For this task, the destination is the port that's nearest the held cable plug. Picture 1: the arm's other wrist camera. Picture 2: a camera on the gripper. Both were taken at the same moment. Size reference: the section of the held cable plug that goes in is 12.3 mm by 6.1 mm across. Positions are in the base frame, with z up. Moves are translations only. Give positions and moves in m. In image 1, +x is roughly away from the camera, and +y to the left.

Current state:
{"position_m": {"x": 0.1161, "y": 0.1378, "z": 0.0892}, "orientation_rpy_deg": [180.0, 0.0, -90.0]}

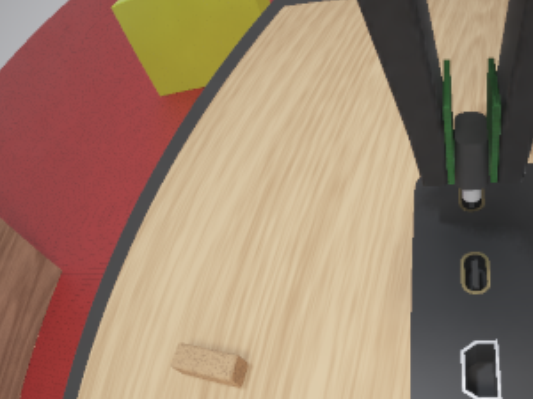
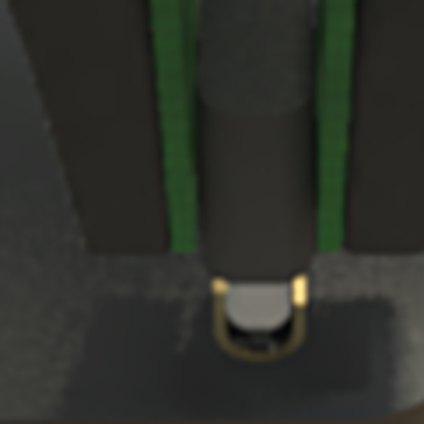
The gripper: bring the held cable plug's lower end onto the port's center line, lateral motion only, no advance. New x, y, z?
{"x": 0.1160, "y": 0.1379, "z": 0.0892}

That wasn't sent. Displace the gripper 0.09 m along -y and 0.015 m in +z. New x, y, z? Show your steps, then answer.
Now at {"x": 0.1161, "y": 0.1378, "z": 0.0892}
Move by {"x": 0.0000, "y": -0.0900, "z": 0.0150}
x: 0.1161 + 0.0000 = 0.1161
y: 0.1378 - 0.0900 = 0.0478
z: 0.0892 + 0.0150 = 0.1042
=> {"x": 0.1161, "y": 0.0478, "z": 0.1042}

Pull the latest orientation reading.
[180.0, 0.0, -90.0]
